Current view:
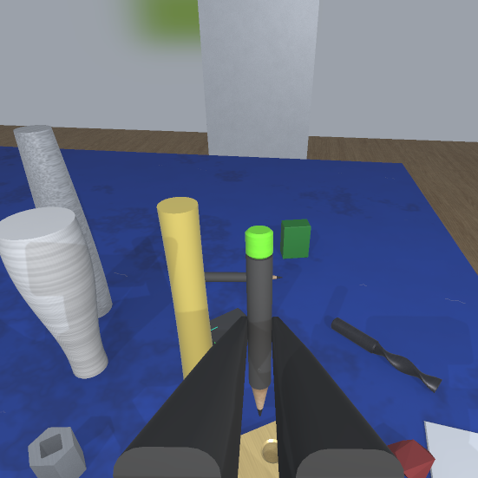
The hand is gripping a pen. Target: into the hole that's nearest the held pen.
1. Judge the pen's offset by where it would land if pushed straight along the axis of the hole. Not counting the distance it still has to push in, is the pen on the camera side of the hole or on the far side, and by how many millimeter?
On the far side, 5.5 mm.
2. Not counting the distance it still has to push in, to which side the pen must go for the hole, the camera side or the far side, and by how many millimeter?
To the camera side, 5.5 mm.
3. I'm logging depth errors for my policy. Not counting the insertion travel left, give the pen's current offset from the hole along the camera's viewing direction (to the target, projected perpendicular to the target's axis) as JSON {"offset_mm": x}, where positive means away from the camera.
{"offset_mm": 5.5}
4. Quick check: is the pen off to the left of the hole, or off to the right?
It's off to the left.
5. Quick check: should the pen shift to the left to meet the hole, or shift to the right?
It should shift to the right.
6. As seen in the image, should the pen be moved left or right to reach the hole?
Right
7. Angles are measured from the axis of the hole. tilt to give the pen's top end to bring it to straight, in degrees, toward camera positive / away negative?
+5°
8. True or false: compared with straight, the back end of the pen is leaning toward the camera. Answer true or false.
false
